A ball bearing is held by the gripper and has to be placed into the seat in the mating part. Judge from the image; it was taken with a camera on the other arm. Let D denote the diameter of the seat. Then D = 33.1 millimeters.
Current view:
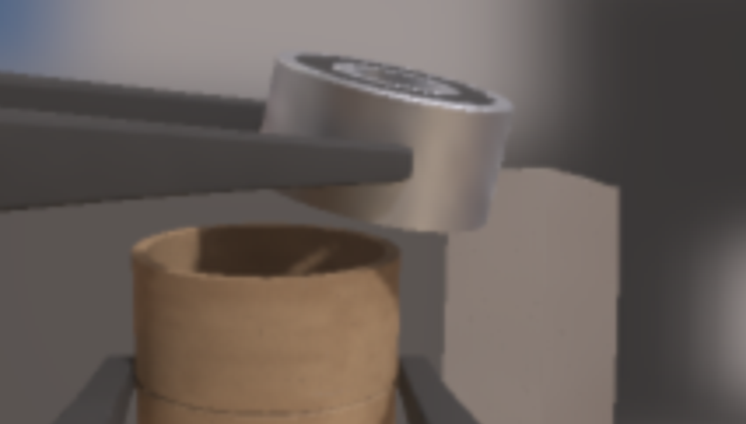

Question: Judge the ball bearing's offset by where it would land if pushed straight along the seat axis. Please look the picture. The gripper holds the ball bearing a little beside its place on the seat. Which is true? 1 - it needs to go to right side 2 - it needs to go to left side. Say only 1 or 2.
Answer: 2

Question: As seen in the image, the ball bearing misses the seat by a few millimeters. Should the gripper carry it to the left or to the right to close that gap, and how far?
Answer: To the left, 14.2 mm

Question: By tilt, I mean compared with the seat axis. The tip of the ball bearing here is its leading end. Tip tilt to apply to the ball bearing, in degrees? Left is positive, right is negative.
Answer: -11.0°

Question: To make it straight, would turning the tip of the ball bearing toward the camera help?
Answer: Yes
